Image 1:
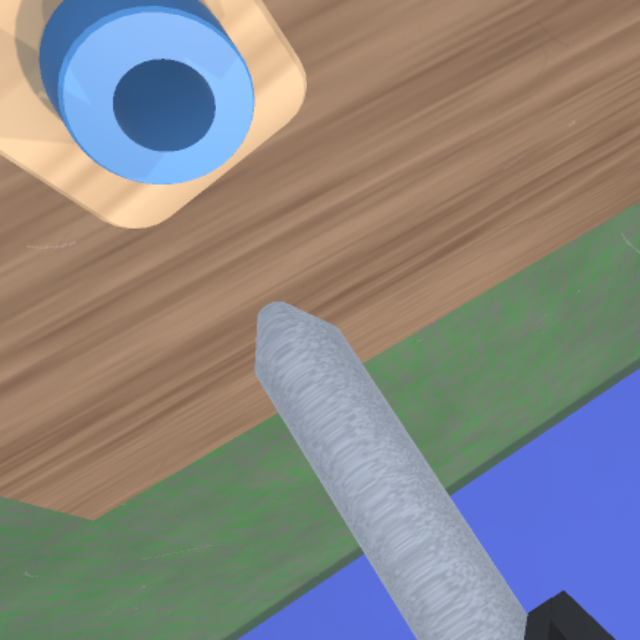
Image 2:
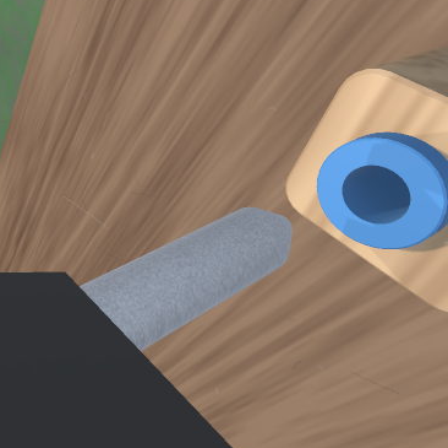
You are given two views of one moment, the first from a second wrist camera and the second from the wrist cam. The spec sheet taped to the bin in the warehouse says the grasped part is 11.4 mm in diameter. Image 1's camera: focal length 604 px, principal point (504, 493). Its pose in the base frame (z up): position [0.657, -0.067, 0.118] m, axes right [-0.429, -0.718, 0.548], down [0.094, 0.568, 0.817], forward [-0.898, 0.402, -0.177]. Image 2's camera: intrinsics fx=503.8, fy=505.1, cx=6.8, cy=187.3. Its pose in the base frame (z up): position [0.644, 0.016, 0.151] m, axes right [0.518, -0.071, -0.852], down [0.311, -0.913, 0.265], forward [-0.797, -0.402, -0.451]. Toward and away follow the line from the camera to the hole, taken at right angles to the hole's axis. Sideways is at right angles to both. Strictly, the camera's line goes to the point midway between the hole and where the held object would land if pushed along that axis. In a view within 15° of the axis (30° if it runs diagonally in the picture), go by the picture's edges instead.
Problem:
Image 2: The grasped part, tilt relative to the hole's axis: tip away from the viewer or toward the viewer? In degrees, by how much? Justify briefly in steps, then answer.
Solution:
If it were straight, the grasped part would be seen about 38° from end-on
It's seen about 38° from end-on
Its back end leans 38 - 38 = 0°
So: 0°
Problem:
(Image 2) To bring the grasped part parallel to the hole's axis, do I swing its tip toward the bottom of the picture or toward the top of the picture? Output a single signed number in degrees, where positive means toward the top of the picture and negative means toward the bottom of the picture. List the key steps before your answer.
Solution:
Tip at (280, 226)
30 mm back along its center line: (160, 290)
If it were straight, that would be at (158, 286)
The difference has a component of 4.8 px toward the bottom of the picture
At about 7.06 px/mm, that's 4.8 / 7.06 = 0.7 mm
Its back end leans asin(0.7 / 30) = 1° that way, so its tip points toward the top of the picture
So: -1
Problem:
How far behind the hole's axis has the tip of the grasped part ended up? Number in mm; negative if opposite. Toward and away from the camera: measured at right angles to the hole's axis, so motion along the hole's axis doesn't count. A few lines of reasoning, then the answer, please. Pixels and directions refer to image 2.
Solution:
Image 2: tip at (280, 226), hole at (374, 194)
Image 1: tip at (273, 313), hole at (166, 108)
Let g be the gap along the axis, d the offset away from image 2's camera, and s the offset downward in image 2
s ≈ -2.6 mm
In image 2 it looks 14.2 mm out along the axis: 0.5 g + 0.86 d + 0.02 s = 14.2
In image 1 it looks -2.5 mm across the axis (right is positive): 0.98 d + 0.2 s = -2.5
Solving: g = 32.0 mm, d = -2.0 mm
So: -2.0
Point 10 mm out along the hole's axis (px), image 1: (202, 164)
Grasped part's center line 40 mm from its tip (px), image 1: (446, 586)
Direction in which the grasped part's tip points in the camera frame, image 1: [-0.55, -0.81, 0.20]
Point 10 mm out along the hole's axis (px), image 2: (348, 208)
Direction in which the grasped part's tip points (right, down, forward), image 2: [0.84, -0.28, 0.46]
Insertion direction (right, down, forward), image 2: [0.85, -0.26, 0.45]
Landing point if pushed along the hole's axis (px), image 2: (375, 179)
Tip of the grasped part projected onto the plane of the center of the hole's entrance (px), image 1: (158, 130)
